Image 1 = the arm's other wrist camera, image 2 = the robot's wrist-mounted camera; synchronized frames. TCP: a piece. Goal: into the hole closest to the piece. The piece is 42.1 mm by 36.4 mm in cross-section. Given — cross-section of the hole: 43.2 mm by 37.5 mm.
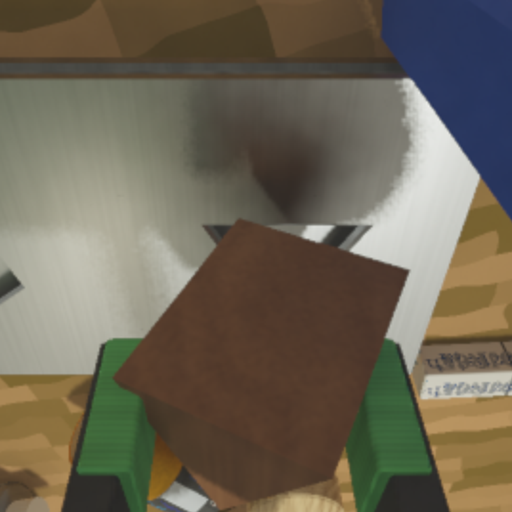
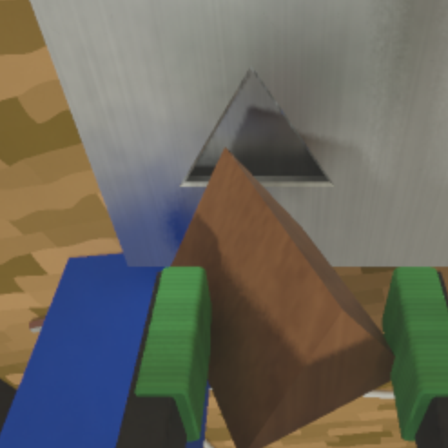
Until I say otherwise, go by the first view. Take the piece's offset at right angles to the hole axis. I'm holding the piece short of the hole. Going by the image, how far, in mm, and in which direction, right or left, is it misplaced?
7.3 mm, right

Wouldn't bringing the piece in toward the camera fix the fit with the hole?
No

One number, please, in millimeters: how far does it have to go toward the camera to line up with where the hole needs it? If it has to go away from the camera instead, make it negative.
-8.0 mm

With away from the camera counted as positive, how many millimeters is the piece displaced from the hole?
-8.0 mm

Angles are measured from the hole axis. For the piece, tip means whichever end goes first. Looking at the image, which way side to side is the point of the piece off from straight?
Right

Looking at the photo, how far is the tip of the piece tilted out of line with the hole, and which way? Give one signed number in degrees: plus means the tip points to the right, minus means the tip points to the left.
27°
